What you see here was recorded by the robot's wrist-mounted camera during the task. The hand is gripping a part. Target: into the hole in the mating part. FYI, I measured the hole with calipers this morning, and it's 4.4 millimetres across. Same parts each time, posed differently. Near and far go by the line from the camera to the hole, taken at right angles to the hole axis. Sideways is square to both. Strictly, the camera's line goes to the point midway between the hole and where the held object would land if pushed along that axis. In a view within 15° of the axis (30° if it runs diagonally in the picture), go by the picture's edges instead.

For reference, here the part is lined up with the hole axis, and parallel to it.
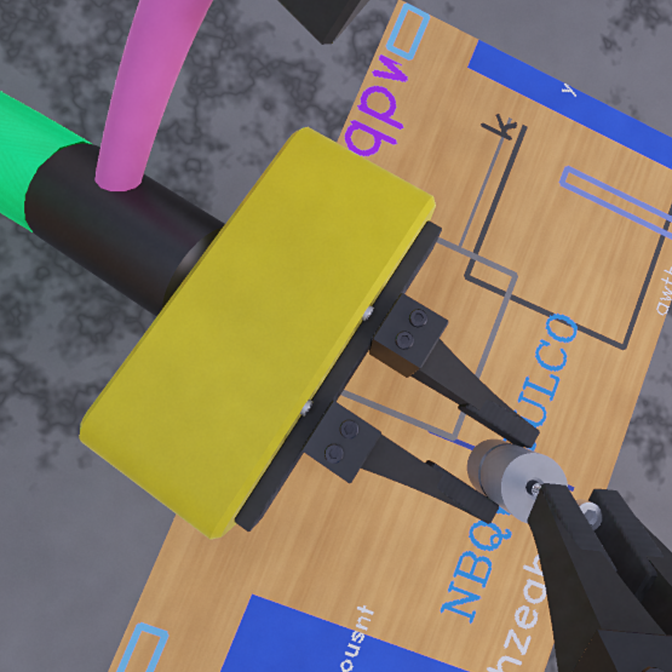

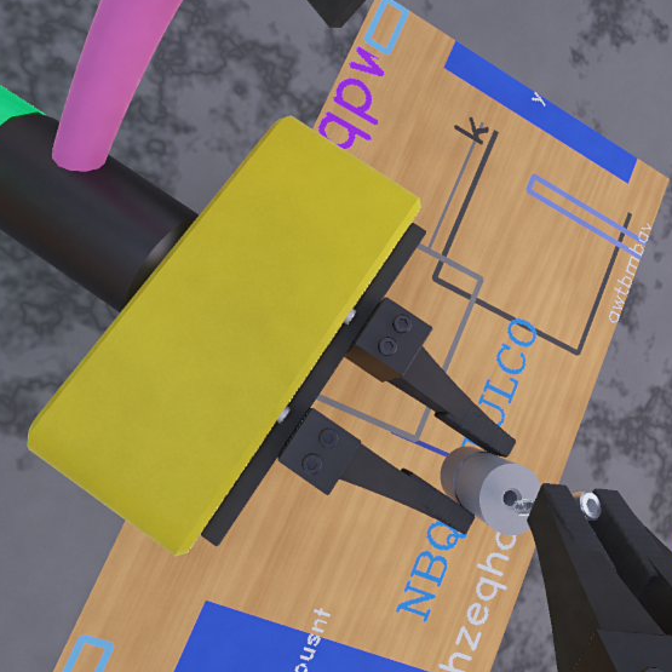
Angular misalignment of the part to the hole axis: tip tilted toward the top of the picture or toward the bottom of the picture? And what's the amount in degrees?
down, 20.4°
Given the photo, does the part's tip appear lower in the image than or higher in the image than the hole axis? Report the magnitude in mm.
lower, 1 mm
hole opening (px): [511, 499]

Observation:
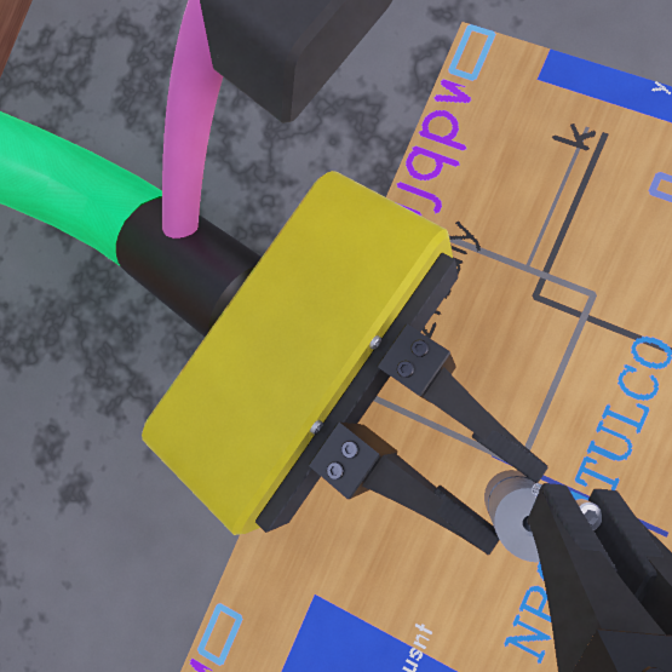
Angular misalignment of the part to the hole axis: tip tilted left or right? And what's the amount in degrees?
left, 15.6°
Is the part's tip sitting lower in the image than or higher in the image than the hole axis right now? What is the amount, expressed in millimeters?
higher, 10 mm
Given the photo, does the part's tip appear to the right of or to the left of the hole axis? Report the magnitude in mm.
right, 2 mm
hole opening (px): [531, 524]

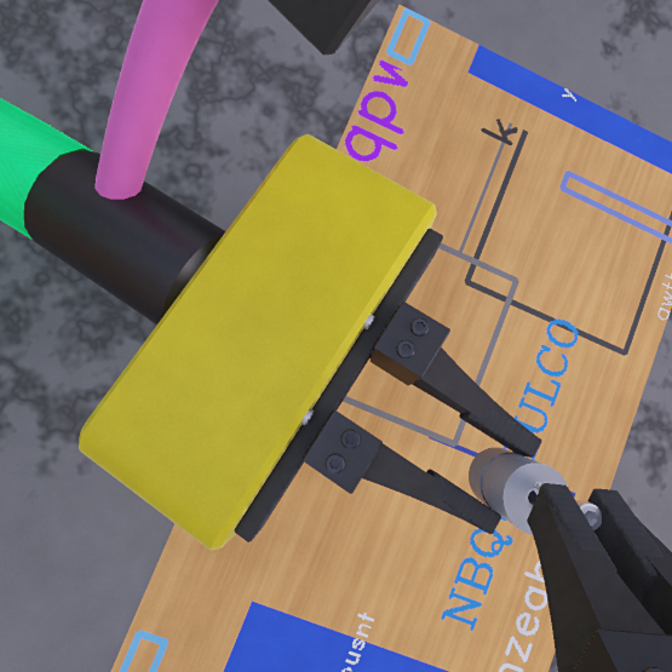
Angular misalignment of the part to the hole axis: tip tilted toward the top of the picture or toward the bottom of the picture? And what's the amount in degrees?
up, 2.5°
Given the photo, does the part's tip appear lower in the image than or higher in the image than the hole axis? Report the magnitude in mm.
higher, 3 mm
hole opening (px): [537, 498]

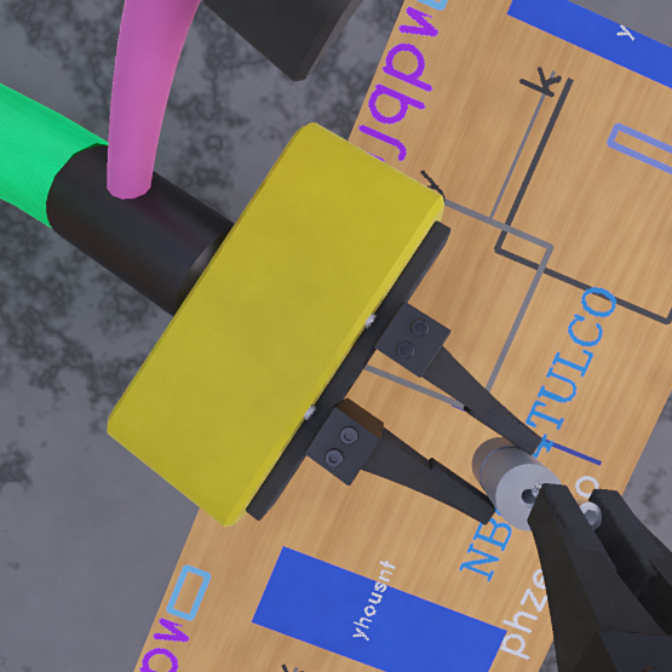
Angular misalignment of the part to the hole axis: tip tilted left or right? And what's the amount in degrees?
left, 6.2°
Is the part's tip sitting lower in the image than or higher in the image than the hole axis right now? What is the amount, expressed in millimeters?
higher, 4 mm
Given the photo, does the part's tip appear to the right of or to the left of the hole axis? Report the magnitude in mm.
right, 1 mm
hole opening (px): [530, 497]

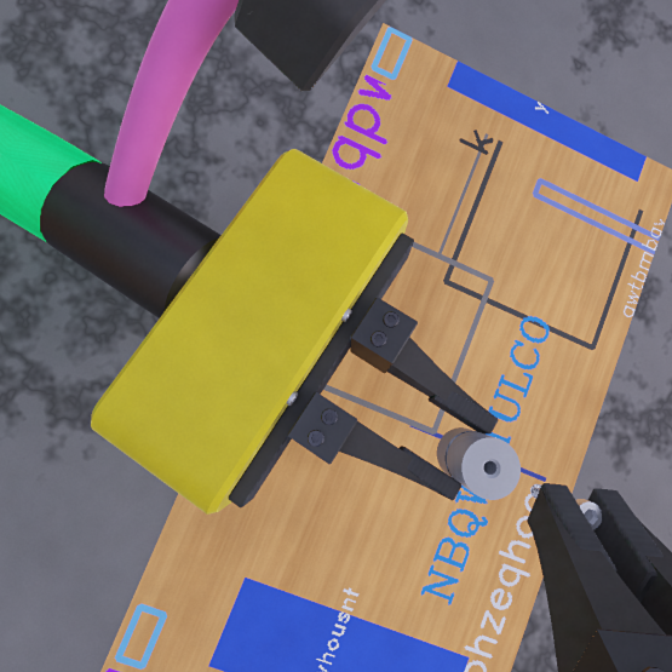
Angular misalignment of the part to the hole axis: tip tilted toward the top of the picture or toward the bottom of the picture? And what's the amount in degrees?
down, 0.5°
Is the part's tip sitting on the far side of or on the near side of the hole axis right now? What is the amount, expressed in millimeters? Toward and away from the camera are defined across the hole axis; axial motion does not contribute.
far side, 4 mm
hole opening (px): [491, 468]

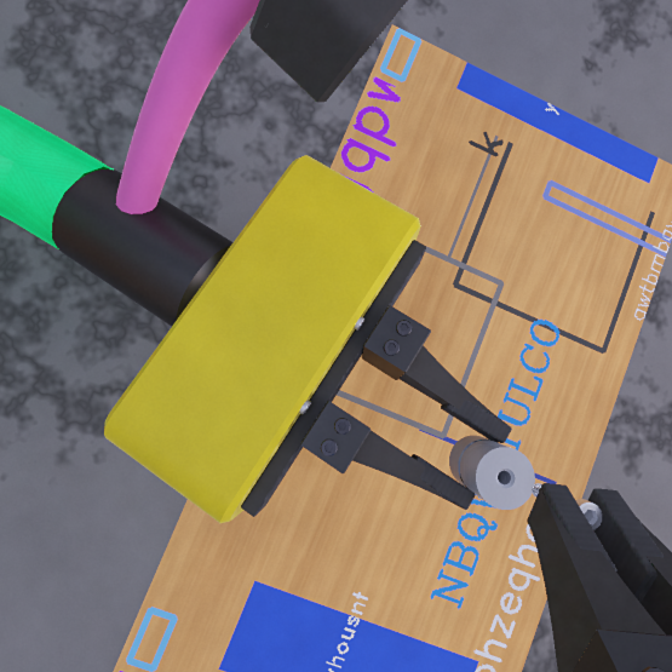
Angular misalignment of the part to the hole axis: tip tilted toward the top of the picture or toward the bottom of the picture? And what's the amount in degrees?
0.0°
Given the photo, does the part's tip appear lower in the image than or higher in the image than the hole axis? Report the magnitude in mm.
higher, 1 mm
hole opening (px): [505, 478]

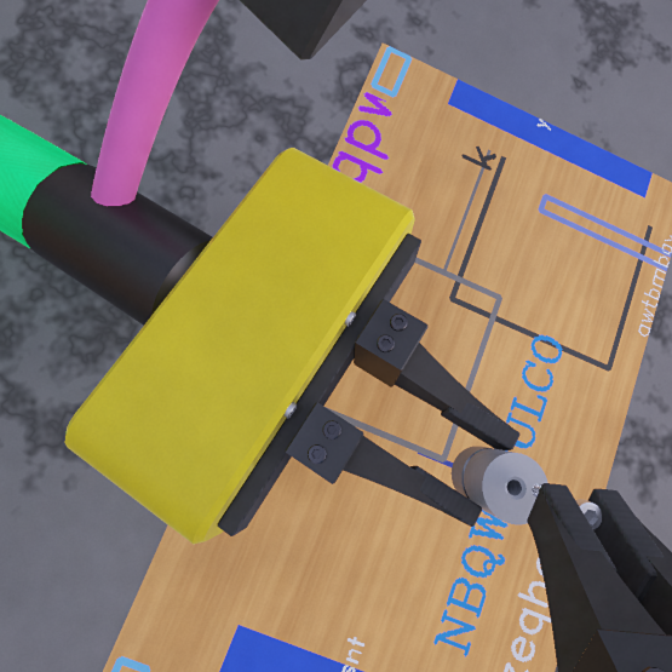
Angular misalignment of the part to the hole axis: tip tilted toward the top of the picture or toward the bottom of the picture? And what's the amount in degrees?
up, 4.9°
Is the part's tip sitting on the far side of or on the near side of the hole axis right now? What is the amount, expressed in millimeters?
far side, 4 mm
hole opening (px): [515, 488]
